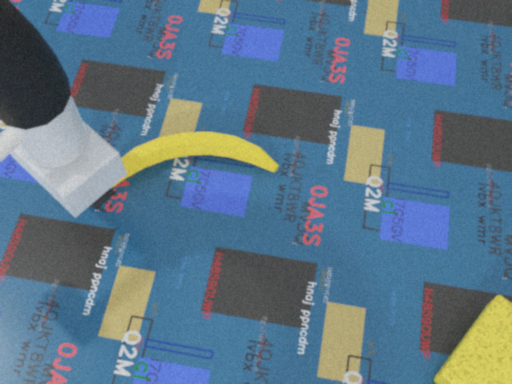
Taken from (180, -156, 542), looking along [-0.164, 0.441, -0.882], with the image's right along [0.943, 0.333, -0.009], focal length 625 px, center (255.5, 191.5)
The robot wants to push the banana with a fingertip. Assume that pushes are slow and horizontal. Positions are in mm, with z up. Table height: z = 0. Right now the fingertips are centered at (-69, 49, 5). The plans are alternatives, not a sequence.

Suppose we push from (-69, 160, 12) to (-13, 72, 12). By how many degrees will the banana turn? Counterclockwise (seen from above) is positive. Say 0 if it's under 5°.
38

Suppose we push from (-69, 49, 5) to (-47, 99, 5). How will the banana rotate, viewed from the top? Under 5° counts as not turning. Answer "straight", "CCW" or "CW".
CW

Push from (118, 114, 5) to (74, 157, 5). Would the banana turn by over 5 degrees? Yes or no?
Yes
